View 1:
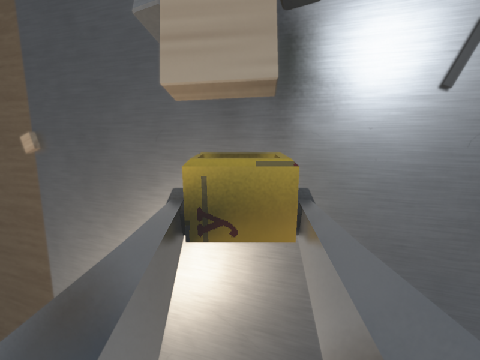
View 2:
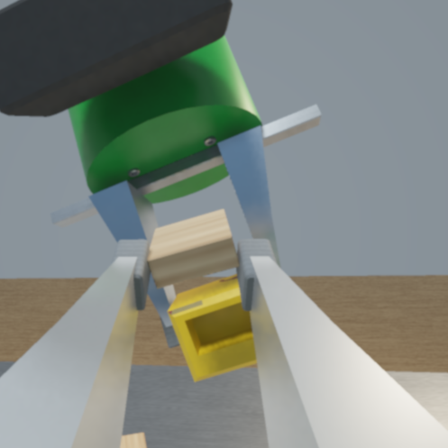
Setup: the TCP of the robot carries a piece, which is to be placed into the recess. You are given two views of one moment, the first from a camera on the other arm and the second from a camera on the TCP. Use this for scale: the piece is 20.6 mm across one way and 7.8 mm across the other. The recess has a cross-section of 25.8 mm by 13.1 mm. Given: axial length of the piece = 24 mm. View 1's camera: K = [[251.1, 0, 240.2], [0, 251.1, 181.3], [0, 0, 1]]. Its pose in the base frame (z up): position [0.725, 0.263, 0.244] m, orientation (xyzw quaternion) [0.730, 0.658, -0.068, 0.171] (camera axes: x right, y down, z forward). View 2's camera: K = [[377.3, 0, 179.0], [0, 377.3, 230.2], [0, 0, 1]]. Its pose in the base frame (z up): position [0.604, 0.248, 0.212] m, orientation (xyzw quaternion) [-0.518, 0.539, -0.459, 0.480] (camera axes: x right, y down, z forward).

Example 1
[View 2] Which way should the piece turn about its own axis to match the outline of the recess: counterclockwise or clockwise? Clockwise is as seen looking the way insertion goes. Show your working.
Across its leading end, its midline runs from (159, 240) to (227, 221)
Matched to the recess, that would run from (160, 243) to (226, 218)
So it's rolled about 5° clockwise
Answer: counterclockwise
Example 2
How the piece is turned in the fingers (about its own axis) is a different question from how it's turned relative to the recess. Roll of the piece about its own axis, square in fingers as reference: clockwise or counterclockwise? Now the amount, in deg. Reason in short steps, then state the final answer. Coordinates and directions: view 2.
Across its leading end, its midline runs from (159, 240) to (227, 221)
Square in the fingers, that would run from (158, 231) to (228, 230)
So it's rolled about 17° counterclockwise
Answer: 17° counterclockwise
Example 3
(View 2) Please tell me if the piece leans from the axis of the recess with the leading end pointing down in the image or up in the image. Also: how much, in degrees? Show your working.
Leading end at (193, 230)
20 mm back along its center line: (193, 257)
If it were straight, that would be at (184, 238)
The difference has a component of 19.2 px down in the image
At about 4.12 px/mm, that's 19.2 / 4.12 = 4.7 mm
Its back end leans asin(4.7 / 20) = 14° that way, so its leading end points up in the image
Answer: 14° up
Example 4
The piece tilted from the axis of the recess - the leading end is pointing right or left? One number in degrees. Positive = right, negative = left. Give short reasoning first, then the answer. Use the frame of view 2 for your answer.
Leading end at (193, 230)
20 mm back along its center line: (193, 257)
If it were straight, that would be at (184, 238)
The difference has a component of 8.7 px right
At about 4.12 px/mm, that's 8.7 / 4.12 = 2.1 mm
Its back end leans asin(2.1 / 20) = 6° that way, so its leading end points left
Answer: -6
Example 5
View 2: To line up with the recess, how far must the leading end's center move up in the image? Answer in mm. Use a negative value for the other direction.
-33.8
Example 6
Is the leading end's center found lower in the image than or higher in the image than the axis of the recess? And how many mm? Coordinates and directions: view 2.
33.8 mm higher
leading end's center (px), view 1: (221, 91)
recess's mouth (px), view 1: (238, 155)
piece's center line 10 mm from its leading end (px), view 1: (221, 39)
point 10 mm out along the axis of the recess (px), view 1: (238, 125)
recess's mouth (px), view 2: (226, 326)
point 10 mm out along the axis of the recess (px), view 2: (226, 337)
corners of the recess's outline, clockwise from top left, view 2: (184, 320), (256, 296), (270, 333), (198, 356)
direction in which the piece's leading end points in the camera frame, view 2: [0.03, -0.32, 0.95]
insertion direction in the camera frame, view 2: [0.14, -0.09, 0.99]
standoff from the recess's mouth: 15.7 mm
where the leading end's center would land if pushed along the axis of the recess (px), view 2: (198, 226)
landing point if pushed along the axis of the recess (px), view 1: (222, 173)
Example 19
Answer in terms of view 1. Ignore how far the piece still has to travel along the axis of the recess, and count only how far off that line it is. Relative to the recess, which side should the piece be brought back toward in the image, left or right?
Right
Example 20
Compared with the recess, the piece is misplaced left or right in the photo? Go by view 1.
Left
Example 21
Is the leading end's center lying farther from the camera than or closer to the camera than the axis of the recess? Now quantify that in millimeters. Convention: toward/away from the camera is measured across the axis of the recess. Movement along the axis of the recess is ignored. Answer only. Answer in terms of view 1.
34.9 mm closer
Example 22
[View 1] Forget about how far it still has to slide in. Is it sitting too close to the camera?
Yes
